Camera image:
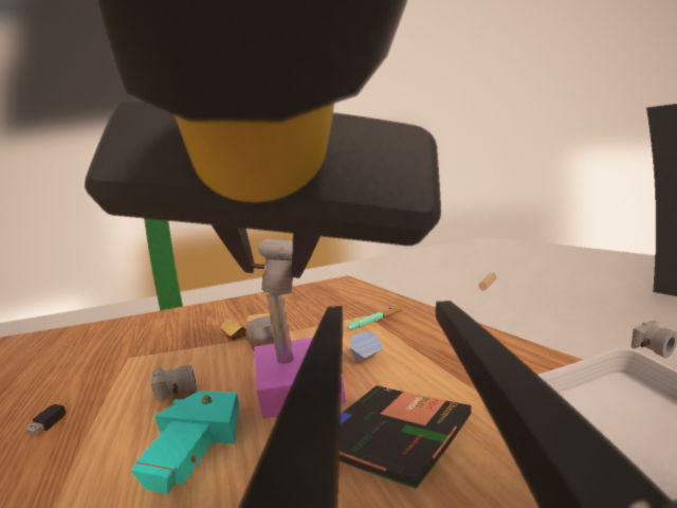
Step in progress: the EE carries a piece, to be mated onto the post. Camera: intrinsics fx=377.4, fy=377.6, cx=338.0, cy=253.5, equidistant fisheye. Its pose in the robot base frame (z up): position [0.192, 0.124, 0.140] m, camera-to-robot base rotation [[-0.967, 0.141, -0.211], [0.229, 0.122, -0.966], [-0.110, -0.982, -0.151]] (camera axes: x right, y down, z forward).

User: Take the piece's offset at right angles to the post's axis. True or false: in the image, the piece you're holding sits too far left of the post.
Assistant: False
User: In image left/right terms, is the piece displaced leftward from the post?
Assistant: No
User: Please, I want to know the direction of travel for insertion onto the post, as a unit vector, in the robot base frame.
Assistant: [0.00, 0.00, -1.00]
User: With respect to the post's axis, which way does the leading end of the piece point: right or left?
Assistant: Left
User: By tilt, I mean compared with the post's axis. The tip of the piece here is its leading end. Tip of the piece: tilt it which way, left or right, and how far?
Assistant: 13° to the right
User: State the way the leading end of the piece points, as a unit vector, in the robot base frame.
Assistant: [0.22, -0.04, -0.97]
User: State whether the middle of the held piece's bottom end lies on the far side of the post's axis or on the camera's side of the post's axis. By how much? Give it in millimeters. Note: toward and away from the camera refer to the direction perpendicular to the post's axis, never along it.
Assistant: Unclear from this view: probably between 10.0 mm to the camera's side and 4.0 mm to the far side. A closer look or another angle would help.
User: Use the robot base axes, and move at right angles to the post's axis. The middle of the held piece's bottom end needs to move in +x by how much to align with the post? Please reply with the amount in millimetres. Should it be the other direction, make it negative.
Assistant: 1.5
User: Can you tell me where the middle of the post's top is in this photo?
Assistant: (274, 294)
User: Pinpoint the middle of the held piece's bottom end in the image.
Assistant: (276, 290)
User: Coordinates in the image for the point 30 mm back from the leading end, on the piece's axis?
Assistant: (280, 249)
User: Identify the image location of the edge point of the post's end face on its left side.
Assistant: (266, 295)
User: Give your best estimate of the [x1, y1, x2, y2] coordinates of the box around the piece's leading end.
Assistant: [261, 286, 291, 294]
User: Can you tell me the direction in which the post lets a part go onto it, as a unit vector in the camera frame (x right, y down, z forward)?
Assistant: [0.11, 0.98, 0.15]
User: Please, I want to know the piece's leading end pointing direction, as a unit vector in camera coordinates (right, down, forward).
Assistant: [-0.12, 0.98, 0.13]
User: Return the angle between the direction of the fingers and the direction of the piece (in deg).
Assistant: 63°
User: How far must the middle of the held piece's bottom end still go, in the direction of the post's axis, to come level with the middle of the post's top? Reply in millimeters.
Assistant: 2.6 mm
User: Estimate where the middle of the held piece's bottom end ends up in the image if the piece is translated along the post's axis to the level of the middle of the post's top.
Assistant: (277, 294)
